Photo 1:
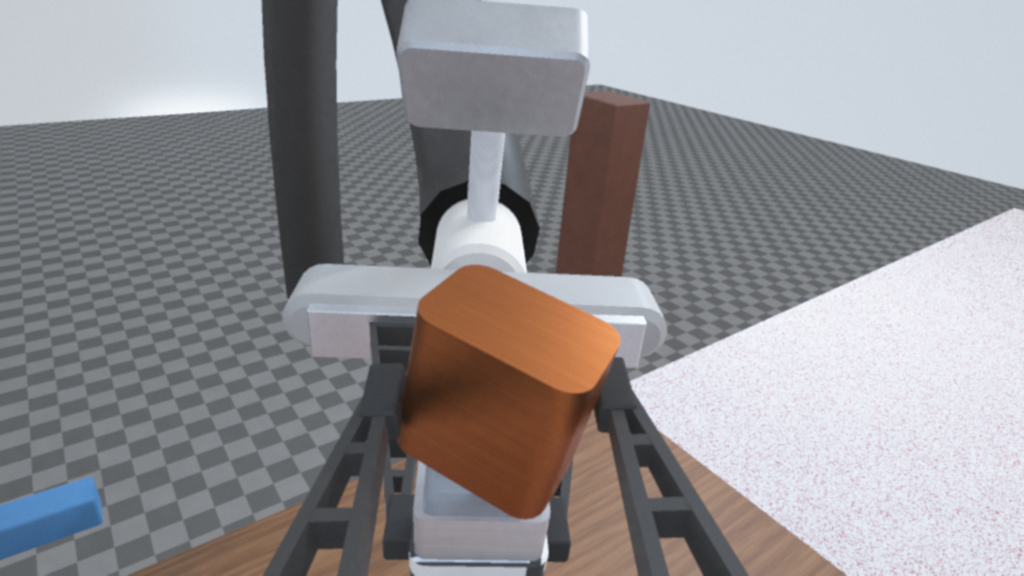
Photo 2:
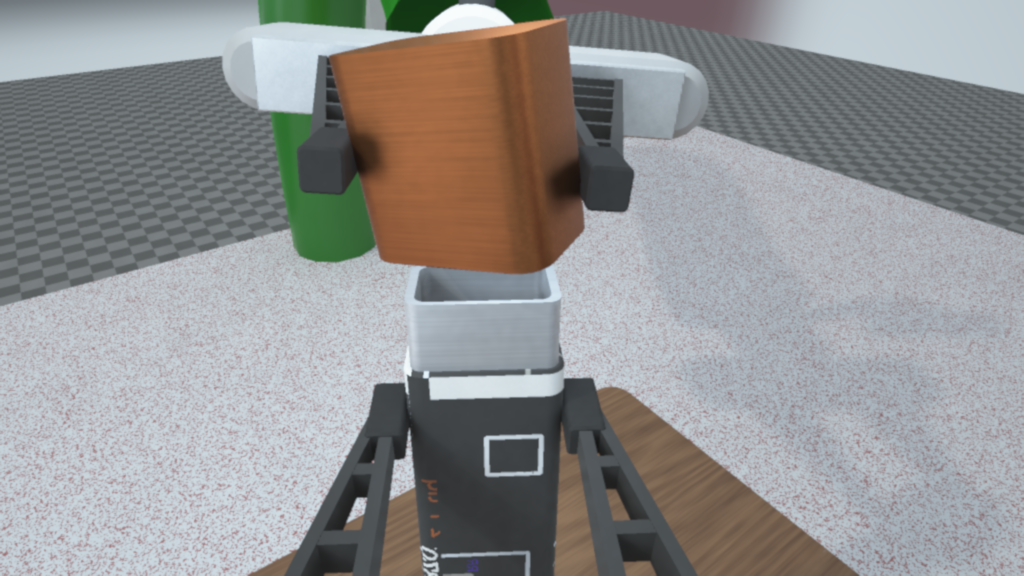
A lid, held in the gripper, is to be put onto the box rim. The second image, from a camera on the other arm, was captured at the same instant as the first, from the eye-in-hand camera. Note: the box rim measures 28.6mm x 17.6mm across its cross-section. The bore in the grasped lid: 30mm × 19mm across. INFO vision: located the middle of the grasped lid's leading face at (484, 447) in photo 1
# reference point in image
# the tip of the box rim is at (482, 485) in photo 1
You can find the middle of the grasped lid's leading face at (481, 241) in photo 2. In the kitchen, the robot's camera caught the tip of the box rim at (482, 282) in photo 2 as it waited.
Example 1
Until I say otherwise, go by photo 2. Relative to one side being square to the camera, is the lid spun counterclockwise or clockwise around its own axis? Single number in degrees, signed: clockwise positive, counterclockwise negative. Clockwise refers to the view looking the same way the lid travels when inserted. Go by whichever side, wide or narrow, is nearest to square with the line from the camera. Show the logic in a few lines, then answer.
Across its leading end, its midline runs from (404, 236) to (570, 247)
Square to the camera, that would run from (387, 257) to (575, 226)
So it's rolled about 33° clockwise
So: 33
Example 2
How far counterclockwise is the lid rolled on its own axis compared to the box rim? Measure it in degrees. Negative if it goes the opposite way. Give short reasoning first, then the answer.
Across its leading end, its midline runs from (404, 236) to (570, 247)
Matched to the box rim, that would run from (387, 255) to (575, 227)
So it's rolled about 29° clockwise
So: -29
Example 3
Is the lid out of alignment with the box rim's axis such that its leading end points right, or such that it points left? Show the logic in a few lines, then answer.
Leading end at (481, 241)
30 mm back along its center line: (452, 68)
If it were straight, that would be at (477, 66)
The difference has a component of 25.7 px left
At about 6.3 px/mm, that's 25.7 / 6.3 = 4.1 mm
Its tail end leans asin(4.1 / 30) = 8° that way, so its leading end points right
So: Right
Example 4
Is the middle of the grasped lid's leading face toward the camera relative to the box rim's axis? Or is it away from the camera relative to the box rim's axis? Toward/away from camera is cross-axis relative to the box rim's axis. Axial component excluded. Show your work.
Photo 2: leading end at (481, 241), box rim at (482, 282)
Photo 1: leading end at (484, 447), box rim at (482, 485)
Let g be the gap along the axis, d the offset away from photo 2's camera, and s the offset to the right in photo 2
s ≈ -0.1 mm
In photo 2 it looks 7.3 mm out along the axis: 0.9 g + 0.43 d = 7.3
In photo 1 it looks 7.7 mm out along the axis: 0.6 g - 0.8 d - 0.05 s = 7.7
Solving: g = 9.4 mm, d = -2.6 mm
So: Toward
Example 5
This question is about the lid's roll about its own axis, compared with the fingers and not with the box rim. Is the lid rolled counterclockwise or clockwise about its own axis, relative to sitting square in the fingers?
Clockwise
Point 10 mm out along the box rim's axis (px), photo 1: (484, 454)
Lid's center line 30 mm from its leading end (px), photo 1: (515, 340)
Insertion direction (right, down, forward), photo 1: [-0.07, 0.82, 0.57]
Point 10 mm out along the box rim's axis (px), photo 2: (481, 233)
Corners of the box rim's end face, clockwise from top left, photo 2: (412, 264), (552, 262), (563, 301), (402, 305)
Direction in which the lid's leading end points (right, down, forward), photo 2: [0.14, 0.89, 0.44]
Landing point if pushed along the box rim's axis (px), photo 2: (482, 288)
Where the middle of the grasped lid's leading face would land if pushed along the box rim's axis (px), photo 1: (482, 475)
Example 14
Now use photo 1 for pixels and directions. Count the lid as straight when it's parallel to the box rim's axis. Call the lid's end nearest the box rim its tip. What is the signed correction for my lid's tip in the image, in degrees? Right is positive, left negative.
8°
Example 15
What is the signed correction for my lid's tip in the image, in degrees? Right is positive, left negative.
8°
